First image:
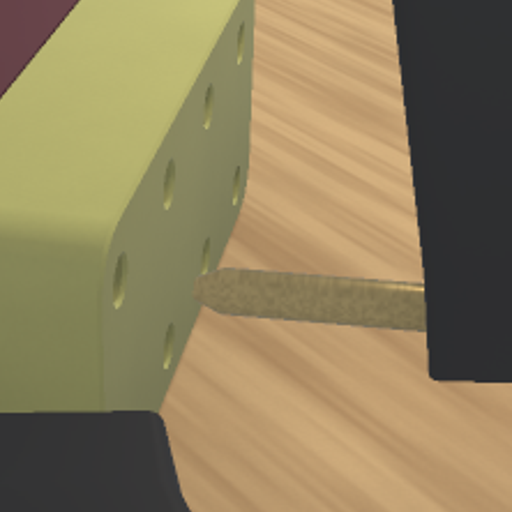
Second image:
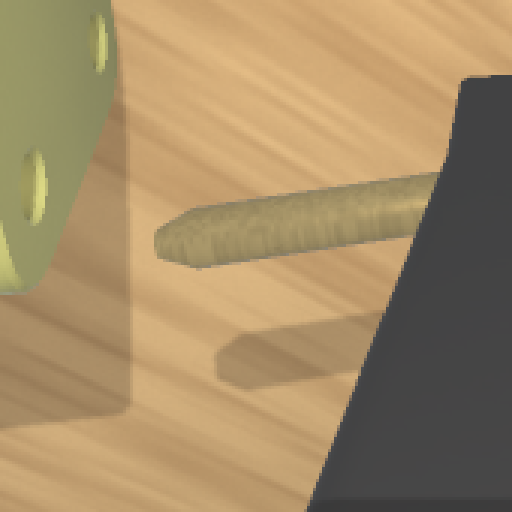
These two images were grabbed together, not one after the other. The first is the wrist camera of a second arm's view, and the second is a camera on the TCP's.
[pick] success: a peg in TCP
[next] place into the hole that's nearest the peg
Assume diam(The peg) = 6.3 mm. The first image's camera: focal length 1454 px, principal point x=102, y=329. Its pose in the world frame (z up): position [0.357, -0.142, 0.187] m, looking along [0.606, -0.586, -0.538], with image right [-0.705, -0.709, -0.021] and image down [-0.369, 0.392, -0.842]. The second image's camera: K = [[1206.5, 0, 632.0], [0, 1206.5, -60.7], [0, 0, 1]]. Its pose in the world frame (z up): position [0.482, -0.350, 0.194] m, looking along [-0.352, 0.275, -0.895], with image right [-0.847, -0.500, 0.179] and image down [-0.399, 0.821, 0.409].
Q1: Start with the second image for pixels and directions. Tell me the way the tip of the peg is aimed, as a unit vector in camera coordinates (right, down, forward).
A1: [-0.98, 0.12, -0.14]
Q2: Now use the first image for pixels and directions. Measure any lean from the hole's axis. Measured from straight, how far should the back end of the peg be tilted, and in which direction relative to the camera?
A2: 3°, toward the camera
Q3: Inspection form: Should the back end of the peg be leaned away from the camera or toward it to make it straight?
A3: The back end should be leaned 3° toward the camera.
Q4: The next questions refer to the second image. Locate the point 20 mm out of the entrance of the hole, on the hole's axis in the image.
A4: x=238, y=167
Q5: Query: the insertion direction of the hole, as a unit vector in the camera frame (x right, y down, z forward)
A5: [-0.98, 0.06, -0.17]
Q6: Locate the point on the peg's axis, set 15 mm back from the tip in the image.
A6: x=307, y=221
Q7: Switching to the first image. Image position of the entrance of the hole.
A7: x=120, y=279
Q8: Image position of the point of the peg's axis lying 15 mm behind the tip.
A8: x=308, y=298
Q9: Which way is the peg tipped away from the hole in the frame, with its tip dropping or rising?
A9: dropping
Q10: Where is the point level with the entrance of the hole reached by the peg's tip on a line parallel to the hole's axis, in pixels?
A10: x=108, y=278
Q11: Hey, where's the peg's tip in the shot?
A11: x=194, y=288
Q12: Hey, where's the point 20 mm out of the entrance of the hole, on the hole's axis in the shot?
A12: x=262, y=297
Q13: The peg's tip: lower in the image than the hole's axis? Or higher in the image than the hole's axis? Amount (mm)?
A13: 0.0 mm
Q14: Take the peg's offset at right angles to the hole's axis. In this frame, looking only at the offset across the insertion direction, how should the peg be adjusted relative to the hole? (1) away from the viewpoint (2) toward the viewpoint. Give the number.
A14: 1
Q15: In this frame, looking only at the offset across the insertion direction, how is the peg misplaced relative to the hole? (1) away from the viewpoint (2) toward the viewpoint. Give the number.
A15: 2
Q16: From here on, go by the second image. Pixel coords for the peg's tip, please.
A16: x=158, y=243
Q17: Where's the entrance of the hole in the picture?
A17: x=33, y=185
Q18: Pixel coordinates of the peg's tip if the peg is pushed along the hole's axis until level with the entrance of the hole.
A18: x=35, y=256
